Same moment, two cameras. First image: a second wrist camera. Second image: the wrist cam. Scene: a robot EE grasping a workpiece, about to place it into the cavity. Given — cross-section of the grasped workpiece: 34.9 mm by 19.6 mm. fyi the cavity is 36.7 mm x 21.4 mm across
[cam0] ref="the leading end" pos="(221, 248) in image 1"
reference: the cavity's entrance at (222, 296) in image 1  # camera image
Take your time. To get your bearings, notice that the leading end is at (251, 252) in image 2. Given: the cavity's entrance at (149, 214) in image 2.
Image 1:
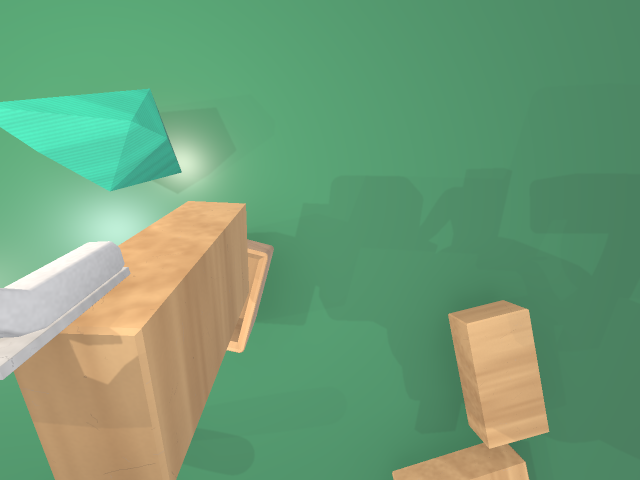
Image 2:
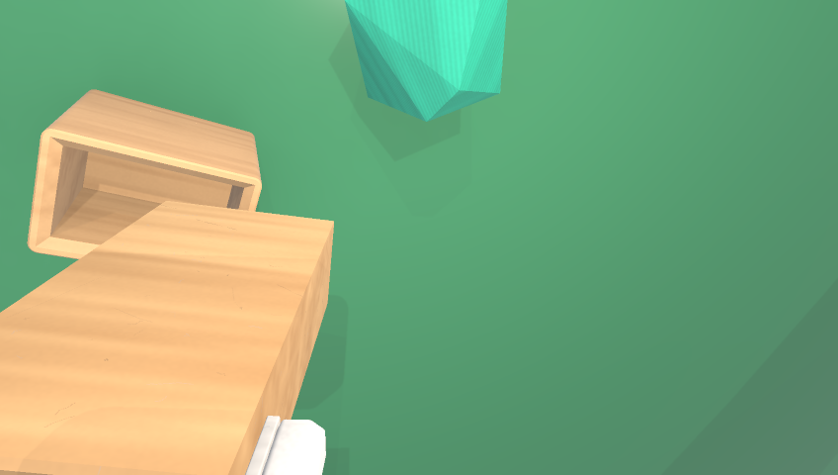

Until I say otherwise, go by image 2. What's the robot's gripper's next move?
Tilt the workpiece's tail end 18.1° right, pivoting on its leading end. Twist it 13.0° clockwise, as seen from its tail end. Move the workpiece 21.5 mm left. Then push it straight in.

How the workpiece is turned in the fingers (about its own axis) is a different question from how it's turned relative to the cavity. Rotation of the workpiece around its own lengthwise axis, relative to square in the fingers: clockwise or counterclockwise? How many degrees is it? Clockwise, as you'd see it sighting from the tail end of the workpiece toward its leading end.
5.5° clockwise
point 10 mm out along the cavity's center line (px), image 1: (216, 302)
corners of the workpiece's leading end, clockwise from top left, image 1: (191, 202), (244, 204), (247, 289), (200, 287)
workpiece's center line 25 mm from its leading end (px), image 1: (196, 281)
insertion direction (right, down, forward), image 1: [-0.09, -0.06, 0.99]
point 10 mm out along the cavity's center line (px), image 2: (143, 233)
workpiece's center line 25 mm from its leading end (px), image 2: (209, 308)
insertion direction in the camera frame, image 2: [-0.31, -0.43, 0.85]
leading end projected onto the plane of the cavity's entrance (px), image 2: (248, 224)
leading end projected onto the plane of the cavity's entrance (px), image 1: (229, 245)

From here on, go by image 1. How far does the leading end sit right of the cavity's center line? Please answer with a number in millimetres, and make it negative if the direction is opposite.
3.1

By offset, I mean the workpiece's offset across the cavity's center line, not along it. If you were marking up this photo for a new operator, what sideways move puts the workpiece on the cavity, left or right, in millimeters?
Left, 3.1 mm
